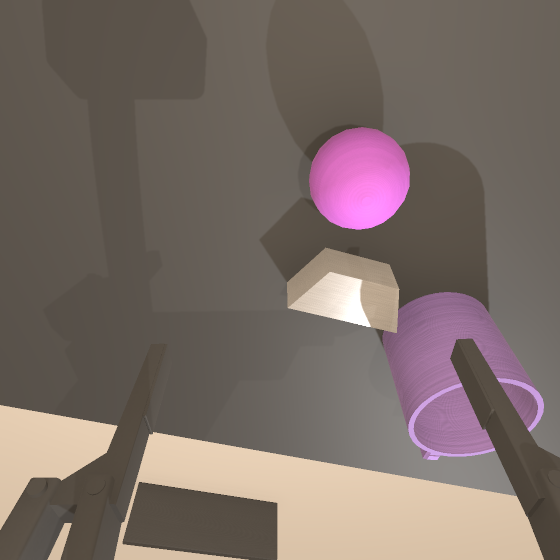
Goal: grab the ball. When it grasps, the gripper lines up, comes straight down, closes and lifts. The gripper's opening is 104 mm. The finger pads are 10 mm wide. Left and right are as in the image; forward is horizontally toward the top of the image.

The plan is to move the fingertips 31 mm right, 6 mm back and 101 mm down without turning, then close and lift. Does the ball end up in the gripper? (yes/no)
no
